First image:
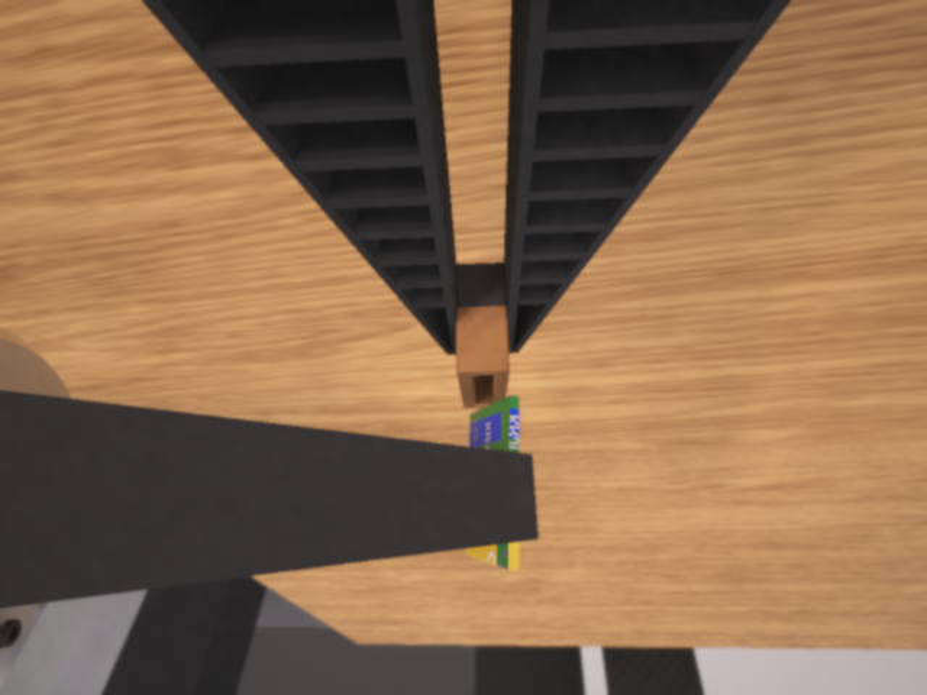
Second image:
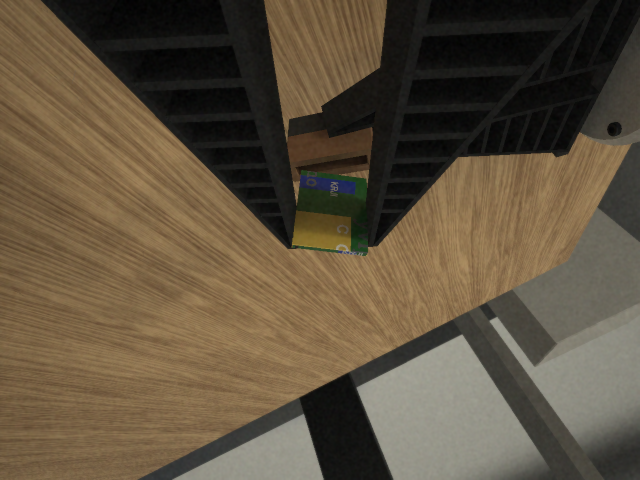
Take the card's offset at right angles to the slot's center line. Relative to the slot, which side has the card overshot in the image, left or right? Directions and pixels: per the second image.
Right

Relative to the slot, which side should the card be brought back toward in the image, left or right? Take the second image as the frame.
Left

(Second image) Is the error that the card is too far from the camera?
Yes

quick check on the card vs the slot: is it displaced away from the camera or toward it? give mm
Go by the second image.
away from the camera, 1.7 mm

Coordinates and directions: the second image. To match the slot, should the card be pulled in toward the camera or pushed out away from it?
Pulled in

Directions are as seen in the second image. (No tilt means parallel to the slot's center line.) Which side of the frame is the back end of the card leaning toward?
Left

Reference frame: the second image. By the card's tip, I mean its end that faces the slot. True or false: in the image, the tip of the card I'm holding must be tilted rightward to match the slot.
False

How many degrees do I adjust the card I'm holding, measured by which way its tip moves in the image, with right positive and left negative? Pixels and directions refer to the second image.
-3°

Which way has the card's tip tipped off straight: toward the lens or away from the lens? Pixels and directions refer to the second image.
Away from the lens, by 2°.

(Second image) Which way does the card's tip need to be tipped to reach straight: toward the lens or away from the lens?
Toward the lens, by 2°.

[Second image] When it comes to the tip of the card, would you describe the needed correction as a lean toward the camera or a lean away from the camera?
Toward

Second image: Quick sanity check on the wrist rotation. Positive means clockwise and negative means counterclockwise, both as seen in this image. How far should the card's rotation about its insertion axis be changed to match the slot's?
-21°

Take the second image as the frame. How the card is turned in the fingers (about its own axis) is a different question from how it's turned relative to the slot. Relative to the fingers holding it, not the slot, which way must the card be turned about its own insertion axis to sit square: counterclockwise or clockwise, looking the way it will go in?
Counterclockwise

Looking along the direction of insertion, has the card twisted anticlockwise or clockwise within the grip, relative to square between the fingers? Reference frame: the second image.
clockwise
